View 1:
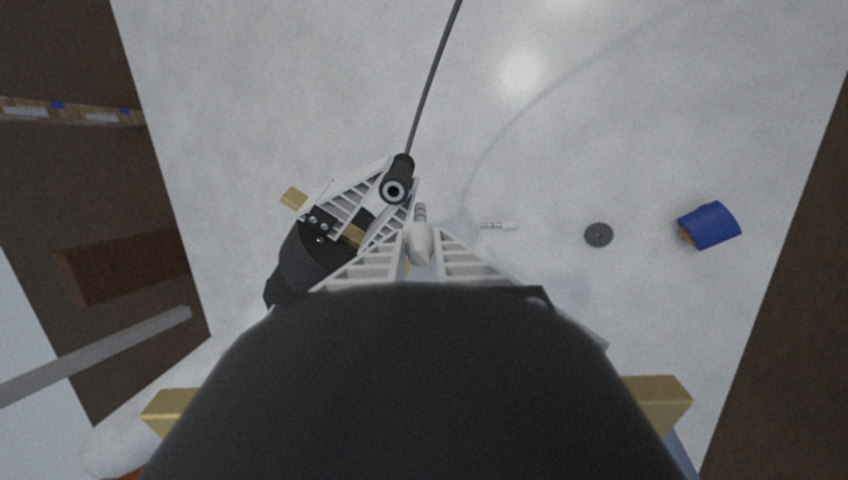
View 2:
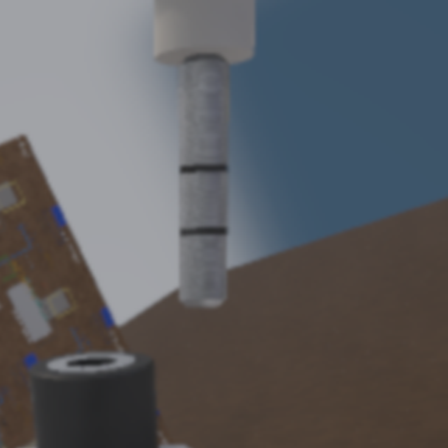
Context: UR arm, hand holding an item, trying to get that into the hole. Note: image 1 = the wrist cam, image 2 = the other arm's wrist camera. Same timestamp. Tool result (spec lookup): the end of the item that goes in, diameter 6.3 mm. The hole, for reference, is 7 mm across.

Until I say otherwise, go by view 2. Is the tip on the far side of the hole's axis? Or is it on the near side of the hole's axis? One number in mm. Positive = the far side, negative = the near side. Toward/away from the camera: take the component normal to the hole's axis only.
5.0
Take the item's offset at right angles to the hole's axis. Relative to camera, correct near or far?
Near
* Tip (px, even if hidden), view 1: (420, 206)
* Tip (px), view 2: (202, 305)
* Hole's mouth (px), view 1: (393, 191)
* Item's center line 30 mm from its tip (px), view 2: (203, 57)
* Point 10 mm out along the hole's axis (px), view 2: (85, 284)
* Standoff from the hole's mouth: 5.9 mm
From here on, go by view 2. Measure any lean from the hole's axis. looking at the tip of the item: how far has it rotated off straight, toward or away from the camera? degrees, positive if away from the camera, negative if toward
-2°
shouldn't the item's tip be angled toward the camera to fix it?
no
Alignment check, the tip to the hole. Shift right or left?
Left
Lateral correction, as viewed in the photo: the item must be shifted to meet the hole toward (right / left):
Left
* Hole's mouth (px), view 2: (91, 362)
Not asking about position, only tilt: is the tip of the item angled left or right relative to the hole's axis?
Left
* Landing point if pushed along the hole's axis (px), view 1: (420, 202)
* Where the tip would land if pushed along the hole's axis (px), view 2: (204, 349)
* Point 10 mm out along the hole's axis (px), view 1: (390, 198)
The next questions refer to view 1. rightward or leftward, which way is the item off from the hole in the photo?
rightward
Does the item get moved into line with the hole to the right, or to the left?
left
